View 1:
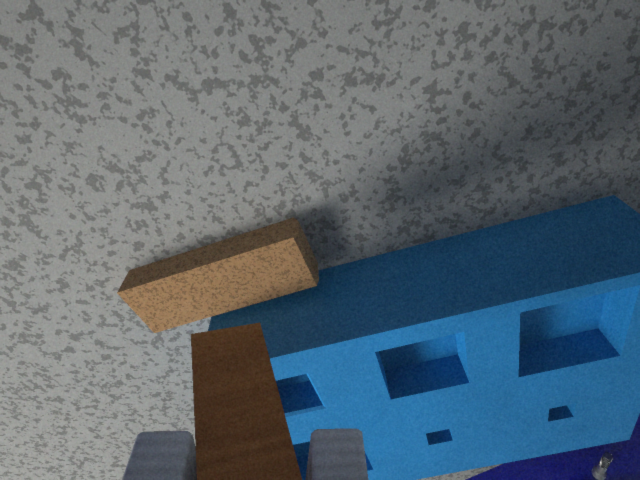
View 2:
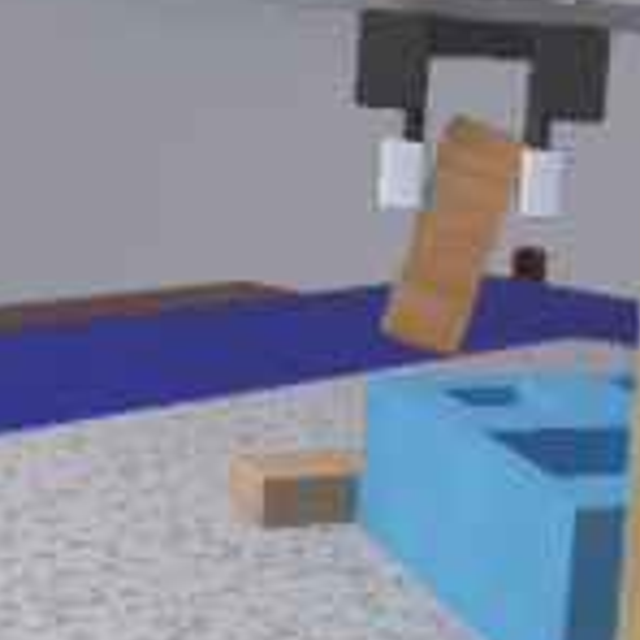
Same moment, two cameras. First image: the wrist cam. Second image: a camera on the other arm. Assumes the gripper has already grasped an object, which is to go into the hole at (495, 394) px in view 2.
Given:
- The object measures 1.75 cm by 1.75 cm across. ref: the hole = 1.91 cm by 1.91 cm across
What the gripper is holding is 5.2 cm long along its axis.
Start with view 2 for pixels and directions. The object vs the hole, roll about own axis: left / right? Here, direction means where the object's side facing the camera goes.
left
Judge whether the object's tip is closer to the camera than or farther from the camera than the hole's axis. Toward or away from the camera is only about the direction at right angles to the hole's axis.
farther
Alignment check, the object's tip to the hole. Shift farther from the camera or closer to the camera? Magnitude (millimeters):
closer, 28.8 mm
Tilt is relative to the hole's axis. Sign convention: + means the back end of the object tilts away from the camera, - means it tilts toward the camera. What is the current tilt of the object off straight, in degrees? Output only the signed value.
+7.4
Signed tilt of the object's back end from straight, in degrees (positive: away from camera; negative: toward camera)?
+7.4°
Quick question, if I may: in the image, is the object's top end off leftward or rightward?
It is off 14.3° rightward.
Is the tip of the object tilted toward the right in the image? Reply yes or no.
no
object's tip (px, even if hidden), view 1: [227, 349]
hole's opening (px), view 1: [287, 398]
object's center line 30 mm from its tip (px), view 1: [243, 451]
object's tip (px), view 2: [416, 344]
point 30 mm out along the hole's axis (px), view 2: [506, 253]
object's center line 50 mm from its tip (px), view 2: [485, 136]
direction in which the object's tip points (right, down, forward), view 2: [-0.32, 0.95, 0.04]
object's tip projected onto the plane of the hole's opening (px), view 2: [415, 361]
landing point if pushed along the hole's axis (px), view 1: [229, 338]
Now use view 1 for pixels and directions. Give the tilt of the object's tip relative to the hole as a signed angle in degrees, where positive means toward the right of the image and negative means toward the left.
-14.1°
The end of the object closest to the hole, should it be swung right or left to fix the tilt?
It should be swung right.
